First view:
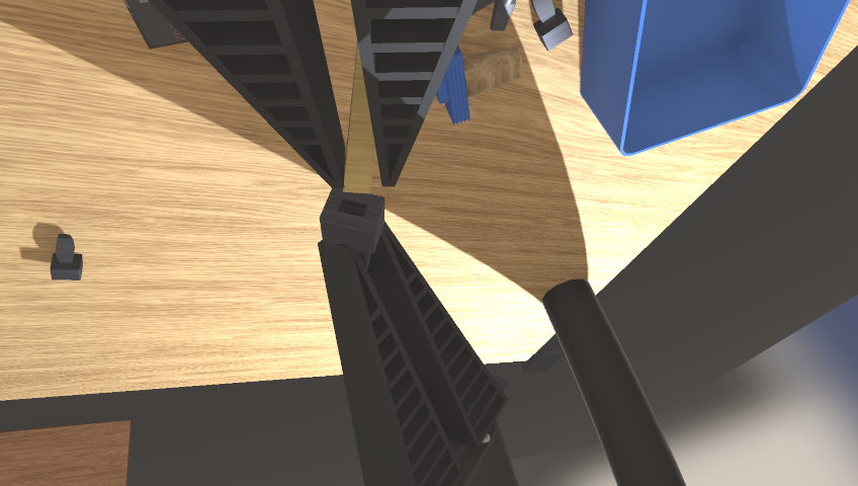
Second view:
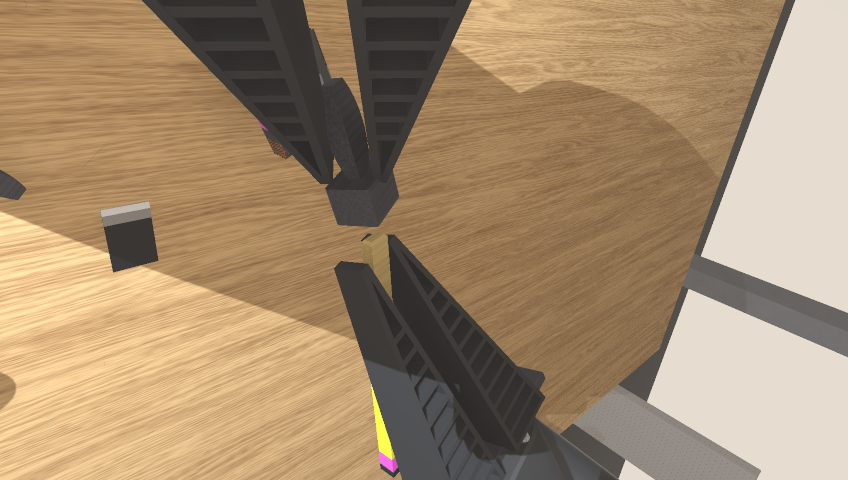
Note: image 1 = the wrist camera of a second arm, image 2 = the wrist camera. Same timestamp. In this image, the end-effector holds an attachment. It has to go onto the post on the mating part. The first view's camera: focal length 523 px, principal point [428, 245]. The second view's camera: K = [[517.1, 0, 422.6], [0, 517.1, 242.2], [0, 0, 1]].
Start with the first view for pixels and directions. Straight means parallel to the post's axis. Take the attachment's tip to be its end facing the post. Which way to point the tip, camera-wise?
Away from the camera.
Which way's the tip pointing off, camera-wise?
Toward the camera.
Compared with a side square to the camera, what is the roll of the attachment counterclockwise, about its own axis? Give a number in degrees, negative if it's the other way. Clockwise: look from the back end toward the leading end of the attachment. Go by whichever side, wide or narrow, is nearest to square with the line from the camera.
19.6
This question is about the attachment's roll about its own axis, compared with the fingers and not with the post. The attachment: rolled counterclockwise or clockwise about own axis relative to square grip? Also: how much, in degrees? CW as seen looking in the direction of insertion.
Clockwise, 22.2°
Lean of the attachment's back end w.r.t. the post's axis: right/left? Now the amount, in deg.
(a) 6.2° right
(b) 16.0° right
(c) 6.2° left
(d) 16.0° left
a
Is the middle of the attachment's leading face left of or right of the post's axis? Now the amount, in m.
Left, 0.0003 m
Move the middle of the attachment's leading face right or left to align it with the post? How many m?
Right, 0.0003 m
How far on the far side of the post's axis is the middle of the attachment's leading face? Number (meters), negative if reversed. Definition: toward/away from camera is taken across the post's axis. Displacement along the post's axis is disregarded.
0.0013
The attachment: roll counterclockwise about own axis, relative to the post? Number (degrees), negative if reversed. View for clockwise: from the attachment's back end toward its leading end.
17.3
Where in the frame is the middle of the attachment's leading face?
[352, 207]
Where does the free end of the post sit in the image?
[355, 189]
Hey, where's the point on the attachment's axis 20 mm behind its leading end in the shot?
[354, 240]
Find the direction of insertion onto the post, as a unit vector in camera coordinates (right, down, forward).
[0.19, -0.64, -0.74]
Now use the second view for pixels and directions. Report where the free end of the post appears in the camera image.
[374, 236]
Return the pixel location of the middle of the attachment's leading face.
[369, 210]
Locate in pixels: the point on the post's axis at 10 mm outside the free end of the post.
[371, 211]
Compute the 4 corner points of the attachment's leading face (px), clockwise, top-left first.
[360, 194], [400, 195], [378, 227], [336, 225]
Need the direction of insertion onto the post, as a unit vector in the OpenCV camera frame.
[0.02, 0.83, 0.56]
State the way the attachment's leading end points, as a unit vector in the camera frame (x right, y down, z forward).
[0.19, 0.80, 0.57]
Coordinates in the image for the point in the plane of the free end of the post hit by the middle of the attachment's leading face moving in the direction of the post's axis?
[371, 235]
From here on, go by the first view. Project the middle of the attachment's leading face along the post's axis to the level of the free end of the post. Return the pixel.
[355, 186]
